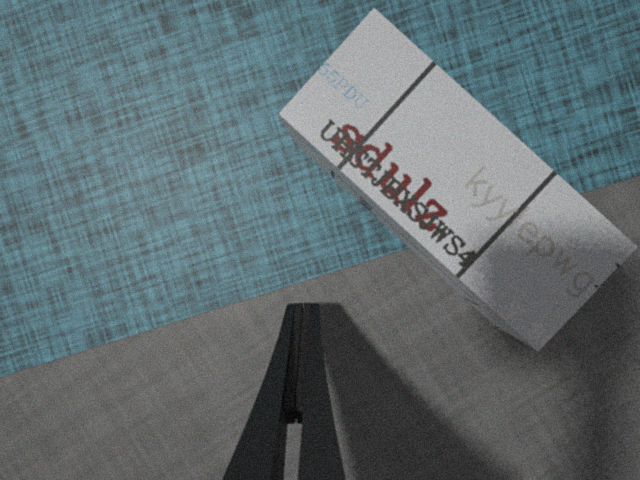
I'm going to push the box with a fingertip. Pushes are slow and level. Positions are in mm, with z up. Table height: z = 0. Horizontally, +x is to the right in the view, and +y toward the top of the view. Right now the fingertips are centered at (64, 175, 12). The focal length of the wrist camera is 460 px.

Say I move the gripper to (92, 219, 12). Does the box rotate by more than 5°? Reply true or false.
true

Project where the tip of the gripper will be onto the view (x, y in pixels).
(403, 153)

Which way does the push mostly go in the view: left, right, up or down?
up

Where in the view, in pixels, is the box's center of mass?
(440, 186)

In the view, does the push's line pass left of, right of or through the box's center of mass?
Left of it

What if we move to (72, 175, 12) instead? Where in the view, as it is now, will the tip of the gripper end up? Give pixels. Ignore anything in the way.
(333, 309)

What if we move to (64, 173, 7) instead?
(305, 312)

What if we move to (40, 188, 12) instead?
(222, 262)

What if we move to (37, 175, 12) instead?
(210, 308)

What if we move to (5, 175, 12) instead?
(102, 308)

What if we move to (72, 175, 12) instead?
(332, 309)
